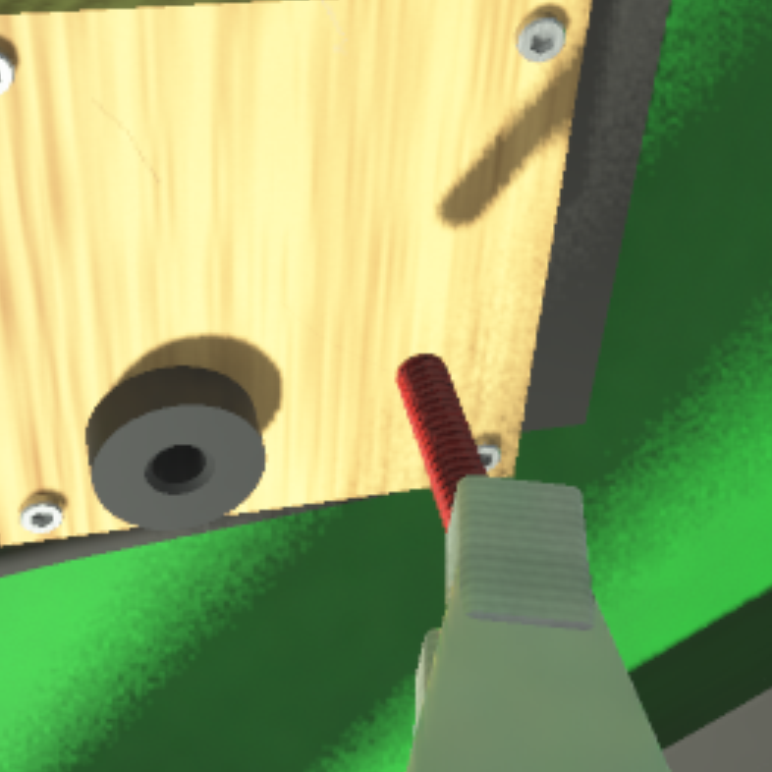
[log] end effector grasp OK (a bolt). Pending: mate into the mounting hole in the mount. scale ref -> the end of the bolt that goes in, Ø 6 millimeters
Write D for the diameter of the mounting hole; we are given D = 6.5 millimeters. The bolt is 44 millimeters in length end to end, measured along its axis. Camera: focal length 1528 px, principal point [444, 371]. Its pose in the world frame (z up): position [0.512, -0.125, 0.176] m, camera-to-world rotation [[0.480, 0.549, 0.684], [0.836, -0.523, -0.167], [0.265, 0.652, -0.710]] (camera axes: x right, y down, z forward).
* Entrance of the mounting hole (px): [180, 469]
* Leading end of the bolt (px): [420, 371]
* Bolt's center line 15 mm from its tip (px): [453, 463]
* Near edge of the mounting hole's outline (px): [173, 451]
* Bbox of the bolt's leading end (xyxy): [395, 351, 445, 391]
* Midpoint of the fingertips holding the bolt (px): [493, 590]
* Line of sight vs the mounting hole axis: 45 degrees

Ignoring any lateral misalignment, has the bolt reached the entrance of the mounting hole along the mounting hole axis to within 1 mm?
No
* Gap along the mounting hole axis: 8.6 mm
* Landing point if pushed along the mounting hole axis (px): [401, 322]
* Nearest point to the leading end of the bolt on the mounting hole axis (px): [190, 522]

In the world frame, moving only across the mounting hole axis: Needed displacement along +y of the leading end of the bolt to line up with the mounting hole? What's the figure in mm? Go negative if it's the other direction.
-32.2

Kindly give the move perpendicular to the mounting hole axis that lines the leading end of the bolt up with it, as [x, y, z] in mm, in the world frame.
[0.9, -32.2, 0.0]

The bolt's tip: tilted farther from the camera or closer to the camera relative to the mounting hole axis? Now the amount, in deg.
Farther, 2 degrees

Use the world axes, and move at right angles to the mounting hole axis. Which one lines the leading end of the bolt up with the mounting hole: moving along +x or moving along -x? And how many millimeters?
+x, 0.9 mm

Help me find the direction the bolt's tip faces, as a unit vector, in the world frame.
[0.03, 0.01, -1.00]

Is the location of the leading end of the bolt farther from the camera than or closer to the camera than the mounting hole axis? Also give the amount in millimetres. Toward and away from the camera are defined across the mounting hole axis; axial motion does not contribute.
Closer, 12.9 mm

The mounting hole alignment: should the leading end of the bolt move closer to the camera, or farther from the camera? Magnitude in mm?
Farther, 12.9 mm
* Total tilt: 2 degrees
